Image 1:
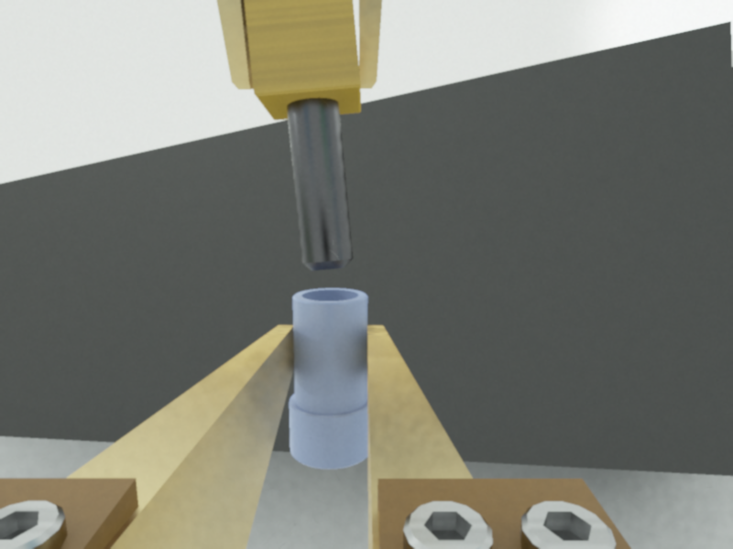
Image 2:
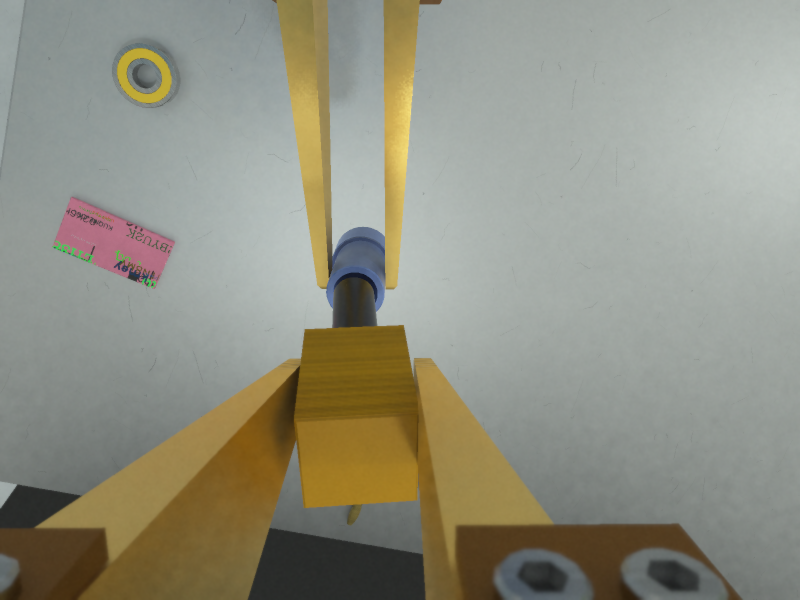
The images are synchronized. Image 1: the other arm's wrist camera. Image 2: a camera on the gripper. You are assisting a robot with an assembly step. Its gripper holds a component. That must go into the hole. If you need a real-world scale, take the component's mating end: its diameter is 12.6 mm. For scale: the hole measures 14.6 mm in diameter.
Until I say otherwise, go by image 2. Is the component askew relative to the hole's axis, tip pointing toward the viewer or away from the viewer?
Toward

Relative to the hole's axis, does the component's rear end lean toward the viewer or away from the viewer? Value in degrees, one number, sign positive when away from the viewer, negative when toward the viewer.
+4

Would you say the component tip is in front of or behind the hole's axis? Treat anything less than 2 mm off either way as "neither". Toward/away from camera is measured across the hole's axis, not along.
In front

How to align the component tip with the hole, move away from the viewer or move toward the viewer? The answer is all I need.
Away

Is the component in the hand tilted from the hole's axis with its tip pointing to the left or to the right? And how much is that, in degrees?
6° left

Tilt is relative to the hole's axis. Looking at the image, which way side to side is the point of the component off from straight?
Left
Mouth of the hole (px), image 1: (330,295)
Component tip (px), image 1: (328,268)
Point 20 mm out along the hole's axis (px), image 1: (329,216)
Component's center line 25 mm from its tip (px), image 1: (318,166)
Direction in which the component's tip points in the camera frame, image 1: [0.09, 0.99, 0.07]
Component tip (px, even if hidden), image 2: (353,292)
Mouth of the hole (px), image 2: (355,293)
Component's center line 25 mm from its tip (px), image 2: (355,335)
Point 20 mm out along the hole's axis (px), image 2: (349,319)
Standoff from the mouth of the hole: 7 mm
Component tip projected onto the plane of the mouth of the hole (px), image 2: (355,284)
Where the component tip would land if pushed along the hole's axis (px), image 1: (328,297)
